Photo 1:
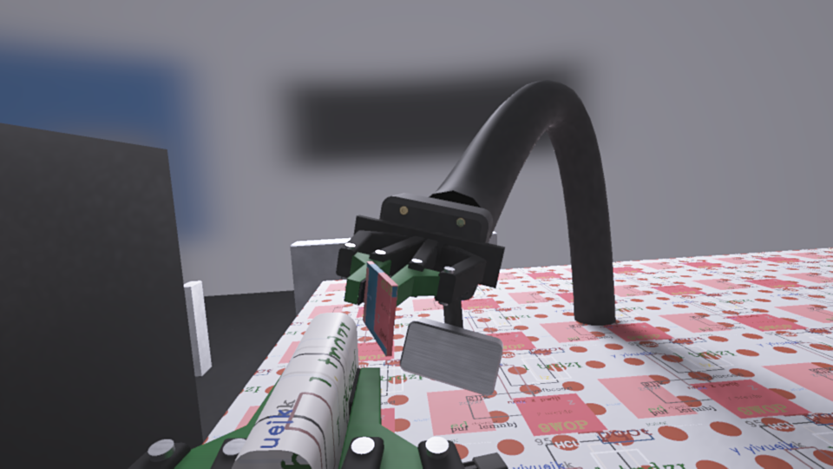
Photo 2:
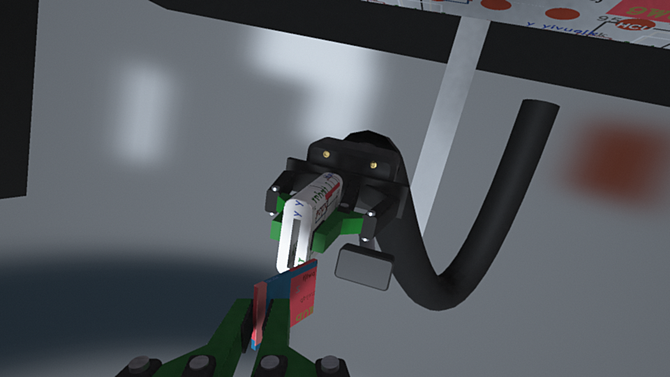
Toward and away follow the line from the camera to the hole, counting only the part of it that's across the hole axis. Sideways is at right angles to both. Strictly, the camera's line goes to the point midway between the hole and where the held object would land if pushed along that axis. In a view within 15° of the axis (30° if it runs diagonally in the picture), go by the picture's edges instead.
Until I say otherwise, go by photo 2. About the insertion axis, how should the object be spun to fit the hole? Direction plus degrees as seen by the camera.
CW 6.7°
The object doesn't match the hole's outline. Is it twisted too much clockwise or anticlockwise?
anticlockwise
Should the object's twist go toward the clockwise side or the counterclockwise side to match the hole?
clockwise
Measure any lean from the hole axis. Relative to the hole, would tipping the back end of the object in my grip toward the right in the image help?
Yes
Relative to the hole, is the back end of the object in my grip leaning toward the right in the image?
No
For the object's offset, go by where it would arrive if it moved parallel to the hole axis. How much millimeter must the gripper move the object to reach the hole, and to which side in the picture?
17.6 mm to the left
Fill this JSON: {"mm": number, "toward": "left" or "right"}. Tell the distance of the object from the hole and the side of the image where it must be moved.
{"mm": 17.6, "toward": "left"}
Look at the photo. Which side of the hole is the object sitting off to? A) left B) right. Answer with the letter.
B
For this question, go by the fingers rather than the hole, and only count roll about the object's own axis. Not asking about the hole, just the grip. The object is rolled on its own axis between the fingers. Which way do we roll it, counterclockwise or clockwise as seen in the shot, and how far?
Counterclockwise, 6.3°
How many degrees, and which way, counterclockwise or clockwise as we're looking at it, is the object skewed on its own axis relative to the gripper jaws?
6.3 degrees clockwise
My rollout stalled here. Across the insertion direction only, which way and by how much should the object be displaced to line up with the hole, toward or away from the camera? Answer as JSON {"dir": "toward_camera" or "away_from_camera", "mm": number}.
{"dir": "toward_camera", "mm": 0.7}
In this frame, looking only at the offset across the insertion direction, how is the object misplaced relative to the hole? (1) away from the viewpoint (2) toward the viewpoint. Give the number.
1
